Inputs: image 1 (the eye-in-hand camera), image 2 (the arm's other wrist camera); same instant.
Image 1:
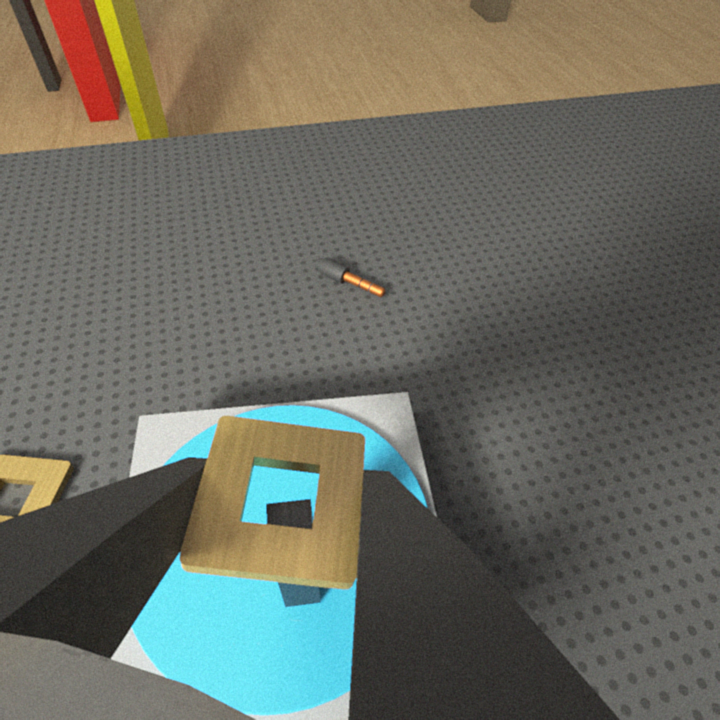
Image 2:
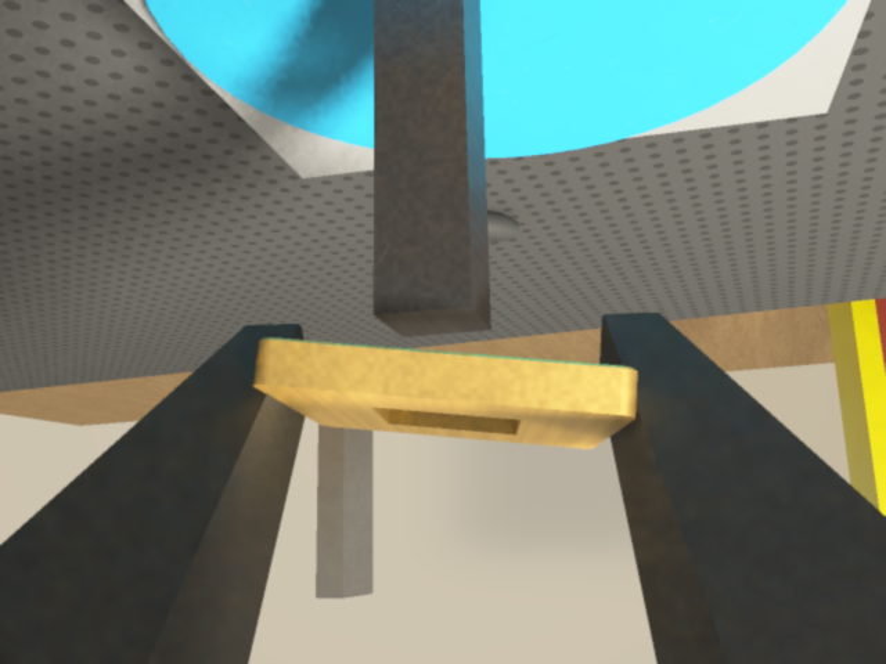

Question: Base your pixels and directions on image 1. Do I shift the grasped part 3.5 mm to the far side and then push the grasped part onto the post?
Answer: No. That move goes the wrong way. Tilt the grasped part's rear end 6° left, pivoting on its leading end. Twist it 11° counterclockwise, as seen from its rear end. Move the grasped part 3.5 mm to the near side. Then slide it straight on.
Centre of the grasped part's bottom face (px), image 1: (281, 500)
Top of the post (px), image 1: (289, 522)
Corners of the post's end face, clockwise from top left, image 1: (266, 503), (310, 498), (314, 542), (266, 548)
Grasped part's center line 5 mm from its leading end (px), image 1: (281, 492)
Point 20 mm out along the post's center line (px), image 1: (283, 490)
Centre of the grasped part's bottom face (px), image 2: (452, 382)
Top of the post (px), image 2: (434, 323)
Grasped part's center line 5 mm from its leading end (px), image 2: (449, 420)
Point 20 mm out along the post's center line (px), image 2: (437, 479)
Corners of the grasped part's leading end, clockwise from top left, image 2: (255, 335), (641, 366), (593, 415), (325, 392)
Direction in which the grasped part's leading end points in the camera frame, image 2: [0.09, -0.97, 0.21]
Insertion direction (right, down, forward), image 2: [-0.02, -0.97, 0.24]
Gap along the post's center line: 7.3 mm
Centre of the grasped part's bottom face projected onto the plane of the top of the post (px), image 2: (451, 328)
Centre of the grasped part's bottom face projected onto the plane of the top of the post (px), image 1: (283, 511)
